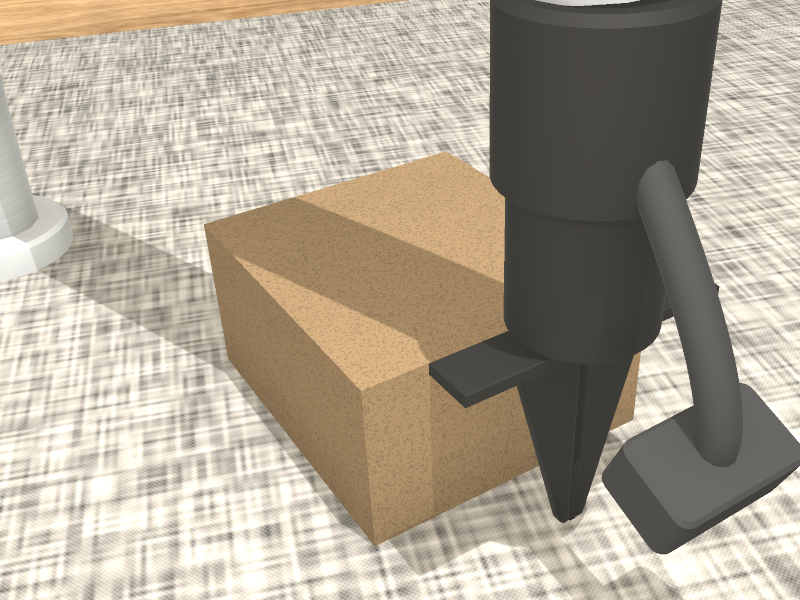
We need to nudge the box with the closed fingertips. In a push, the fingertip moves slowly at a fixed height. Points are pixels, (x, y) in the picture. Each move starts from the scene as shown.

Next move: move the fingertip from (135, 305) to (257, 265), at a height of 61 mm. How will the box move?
It slides, and turns clockwise by about 10° (seen from above).

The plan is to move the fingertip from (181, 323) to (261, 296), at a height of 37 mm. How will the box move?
It slides, and turns clockwise by about 15° (seen from above).

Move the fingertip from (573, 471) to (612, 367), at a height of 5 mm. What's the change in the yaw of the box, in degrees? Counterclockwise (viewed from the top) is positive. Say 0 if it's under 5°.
21

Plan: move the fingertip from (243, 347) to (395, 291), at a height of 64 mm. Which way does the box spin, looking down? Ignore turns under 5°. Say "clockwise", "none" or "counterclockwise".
none

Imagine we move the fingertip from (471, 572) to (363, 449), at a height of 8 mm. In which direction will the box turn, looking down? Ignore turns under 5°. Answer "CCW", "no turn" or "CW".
CW

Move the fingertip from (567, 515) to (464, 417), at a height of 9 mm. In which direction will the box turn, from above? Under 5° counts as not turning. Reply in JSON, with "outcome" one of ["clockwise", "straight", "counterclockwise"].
{"outcome": "straight"}

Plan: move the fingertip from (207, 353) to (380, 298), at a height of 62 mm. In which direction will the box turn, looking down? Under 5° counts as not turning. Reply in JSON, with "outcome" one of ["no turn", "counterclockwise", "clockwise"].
{"outcome": "no turn"}

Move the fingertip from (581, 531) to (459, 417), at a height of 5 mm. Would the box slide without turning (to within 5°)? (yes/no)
yes

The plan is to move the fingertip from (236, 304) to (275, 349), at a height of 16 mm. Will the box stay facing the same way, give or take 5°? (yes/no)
no

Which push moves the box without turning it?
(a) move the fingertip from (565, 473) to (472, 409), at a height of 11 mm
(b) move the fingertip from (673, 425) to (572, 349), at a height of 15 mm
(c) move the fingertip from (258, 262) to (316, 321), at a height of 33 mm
(a)
